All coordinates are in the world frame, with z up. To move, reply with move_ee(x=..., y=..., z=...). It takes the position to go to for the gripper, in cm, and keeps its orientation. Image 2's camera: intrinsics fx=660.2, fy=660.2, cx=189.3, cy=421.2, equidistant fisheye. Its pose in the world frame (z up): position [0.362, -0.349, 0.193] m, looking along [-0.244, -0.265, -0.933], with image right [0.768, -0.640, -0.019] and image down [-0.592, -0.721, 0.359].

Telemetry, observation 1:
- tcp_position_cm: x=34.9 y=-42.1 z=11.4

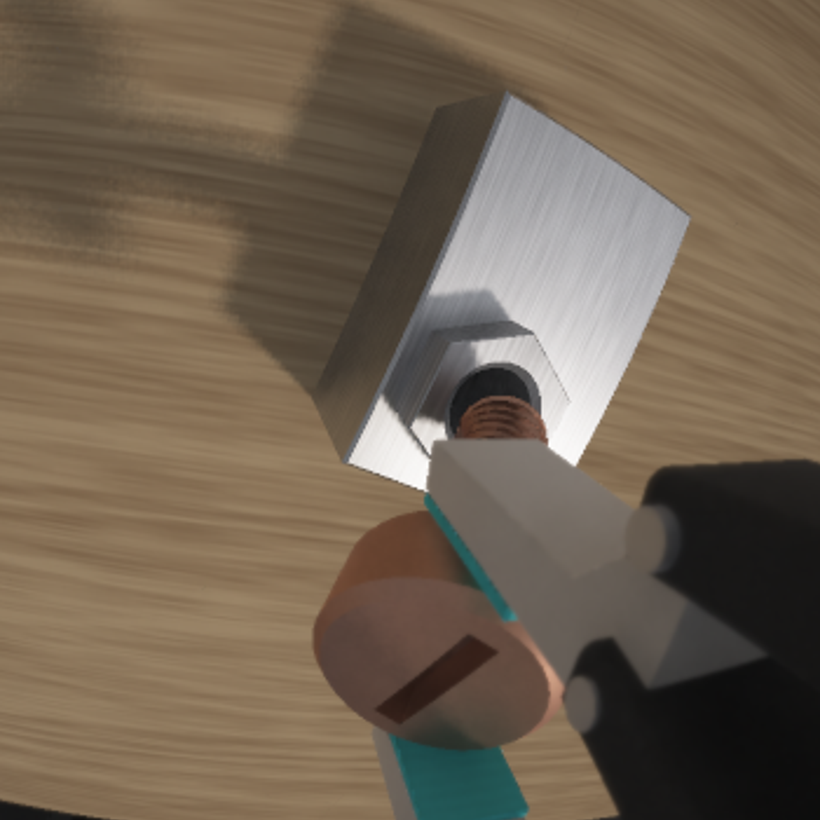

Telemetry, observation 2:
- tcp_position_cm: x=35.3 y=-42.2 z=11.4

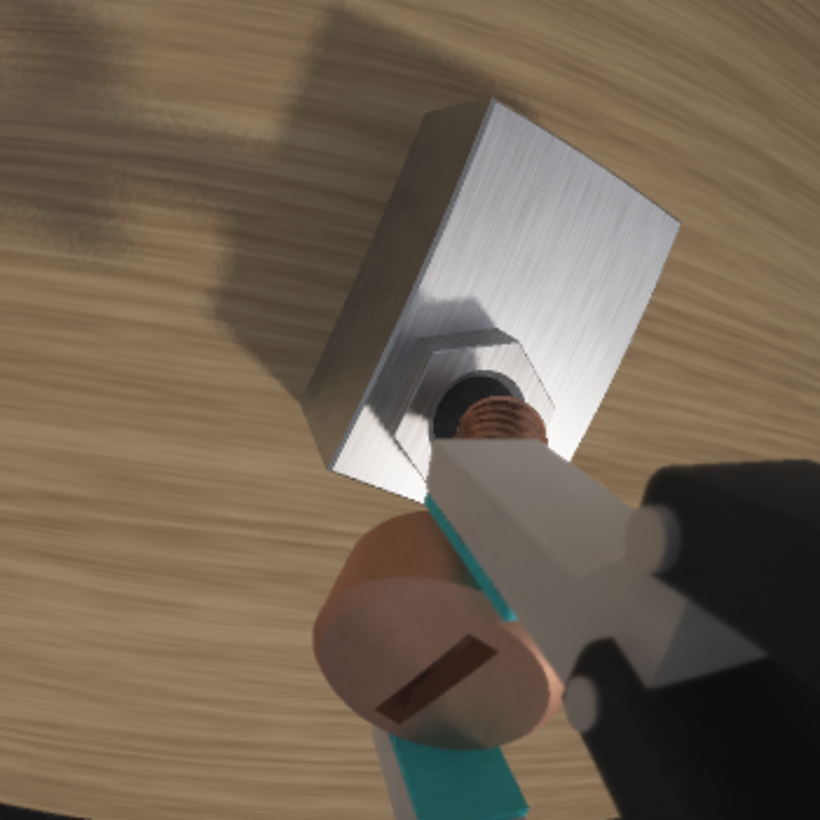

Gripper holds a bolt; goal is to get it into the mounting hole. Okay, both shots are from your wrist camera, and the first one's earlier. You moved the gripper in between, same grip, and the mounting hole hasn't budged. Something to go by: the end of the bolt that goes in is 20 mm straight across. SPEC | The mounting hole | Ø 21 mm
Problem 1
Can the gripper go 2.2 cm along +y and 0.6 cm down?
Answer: move_ee(x=35.3, y=-40.0, z=10.8)
